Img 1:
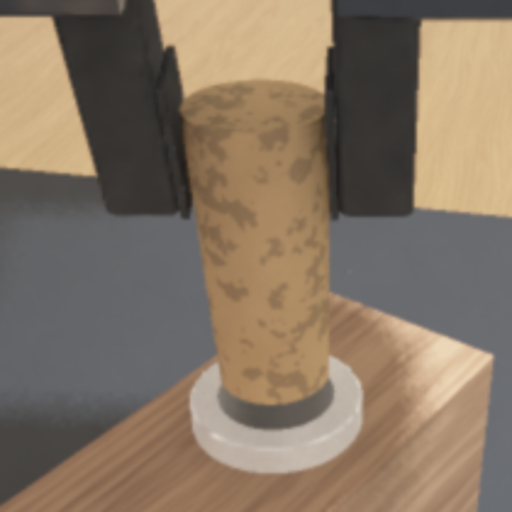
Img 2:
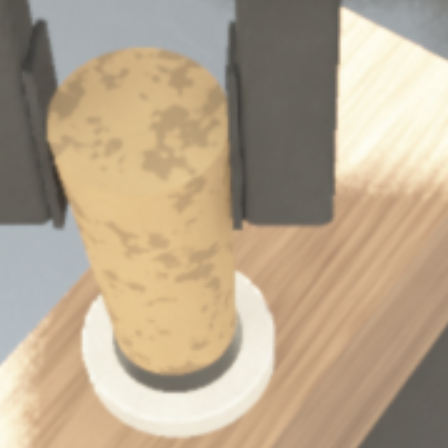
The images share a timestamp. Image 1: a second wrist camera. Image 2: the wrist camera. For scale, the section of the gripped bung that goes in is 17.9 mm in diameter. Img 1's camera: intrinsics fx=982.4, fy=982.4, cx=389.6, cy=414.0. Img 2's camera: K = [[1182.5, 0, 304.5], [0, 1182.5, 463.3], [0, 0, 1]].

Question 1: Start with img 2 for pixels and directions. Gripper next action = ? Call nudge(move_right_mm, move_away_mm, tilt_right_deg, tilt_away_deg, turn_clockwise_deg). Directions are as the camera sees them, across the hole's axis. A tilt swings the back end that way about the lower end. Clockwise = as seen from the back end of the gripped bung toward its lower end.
nudge(0.0, 0.0, 0, 1, 0)

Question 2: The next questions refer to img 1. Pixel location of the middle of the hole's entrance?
x=276, y=393

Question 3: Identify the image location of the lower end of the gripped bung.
x=275, y=371

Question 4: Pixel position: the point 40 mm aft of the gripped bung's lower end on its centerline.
x=255, y=116

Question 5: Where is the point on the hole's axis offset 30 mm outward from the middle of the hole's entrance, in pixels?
x=265, y=219

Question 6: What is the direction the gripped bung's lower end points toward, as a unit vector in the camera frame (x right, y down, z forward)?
[-0.01, 0.79, 0.61]

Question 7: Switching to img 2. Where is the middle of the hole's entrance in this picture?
x=178, y=335

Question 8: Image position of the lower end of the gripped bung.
x=174, y=319

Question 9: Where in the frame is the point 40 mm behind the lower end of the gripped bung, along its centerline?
x=140, y=128

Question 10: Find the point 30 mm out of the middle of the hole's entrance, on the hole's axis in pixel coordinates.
x=152, y=204

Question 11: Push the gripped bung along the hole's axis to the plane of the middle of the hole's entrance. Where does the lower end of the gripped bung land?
x=177, y=335

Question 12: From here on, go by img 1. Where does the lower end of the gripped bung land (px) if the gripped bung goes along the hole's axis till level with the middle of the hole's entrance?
x=276, y=393
